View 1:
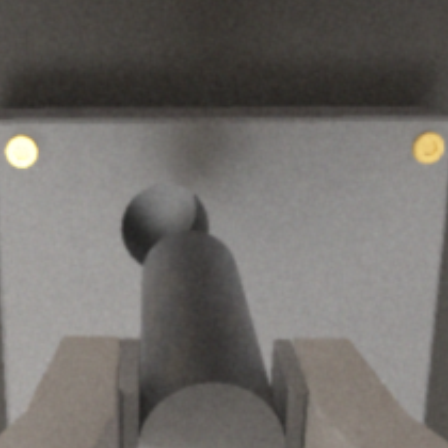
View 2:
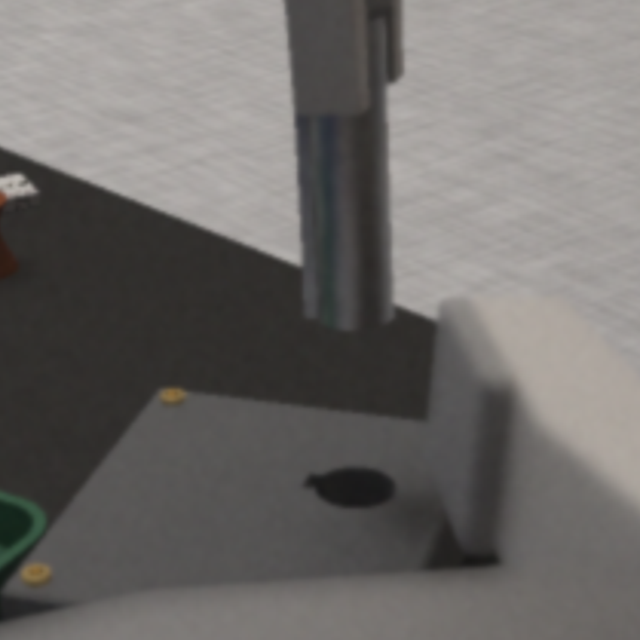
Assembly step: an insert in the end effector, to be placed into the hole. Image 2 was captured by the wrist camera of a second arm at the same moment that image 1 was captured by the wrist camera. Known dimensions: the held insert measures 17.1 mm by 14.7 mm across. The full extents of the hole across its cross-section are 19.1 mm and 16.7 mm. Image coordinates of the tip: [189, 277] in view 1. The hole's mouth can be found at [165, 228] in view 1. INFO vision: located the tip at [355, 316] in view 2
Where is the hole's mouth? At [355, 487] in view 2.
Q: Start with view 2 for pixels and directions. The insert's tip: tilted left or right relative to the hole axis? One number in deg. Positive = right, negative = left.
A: 2
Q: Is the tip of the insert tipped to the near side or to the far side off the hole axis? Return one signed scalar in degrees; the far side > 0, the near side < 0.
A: -5
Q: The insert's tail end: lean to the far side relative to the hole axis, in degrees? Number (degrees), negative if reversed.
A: 5
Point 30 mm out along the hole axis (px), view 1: [183, 265]
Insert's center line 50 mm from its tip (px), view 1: [207, 418]
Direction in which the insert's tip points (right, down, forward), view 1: [-0.01, -0.42, 0.91]
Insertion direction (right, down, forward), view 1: [-0.09, -0.36, 0.93]
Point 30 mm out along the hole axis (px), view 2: [355, 357]
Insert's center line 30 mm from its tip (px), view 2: [349, 166]
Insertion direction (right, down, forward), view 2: [0.07, 0.88, 0.47]
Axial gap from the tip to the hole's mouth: 39 mm
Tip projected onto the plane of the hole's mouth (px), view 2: [356, 487]
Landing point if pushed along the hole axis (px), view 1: [165, 227]
